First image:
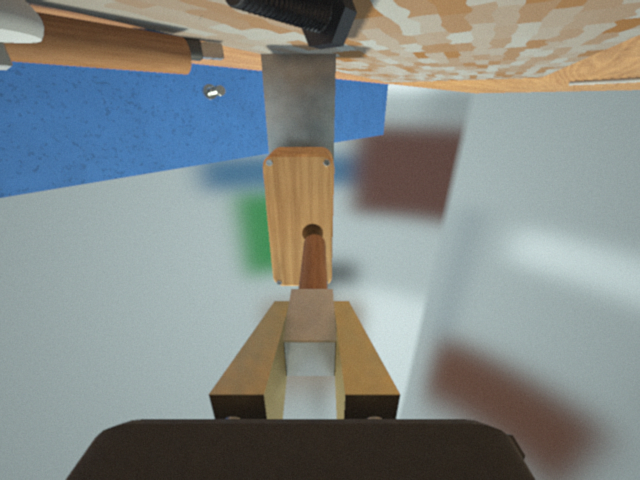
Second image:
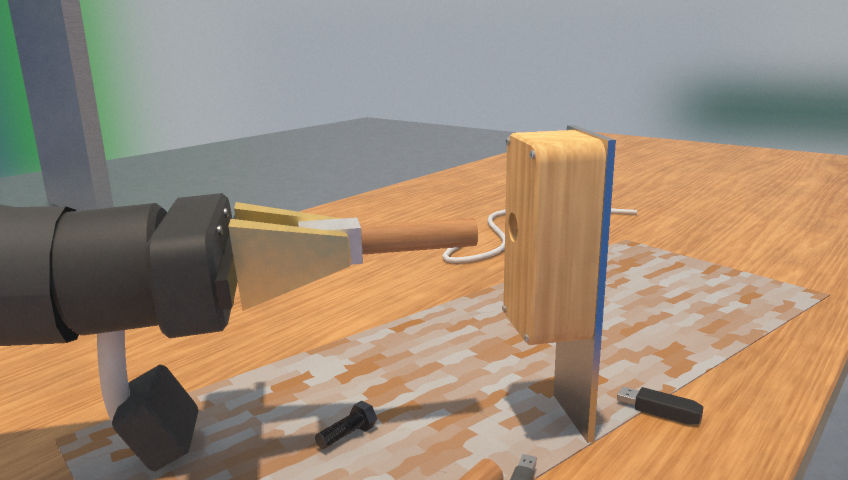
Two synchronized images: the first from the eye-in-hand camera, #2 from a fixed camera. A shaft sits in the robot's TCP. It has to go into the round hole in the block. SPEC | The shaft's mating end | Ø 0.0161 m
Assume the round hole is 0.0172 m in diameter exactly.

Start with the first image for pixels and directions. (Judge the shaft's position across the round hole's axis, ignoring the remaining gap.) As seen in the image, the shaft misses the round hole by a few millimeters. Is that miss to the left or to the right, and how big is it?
To the right, 1.9 mm

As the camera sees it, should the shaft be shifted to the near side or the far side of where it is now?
the far side

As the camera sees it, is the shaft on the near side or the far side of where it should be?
the near side
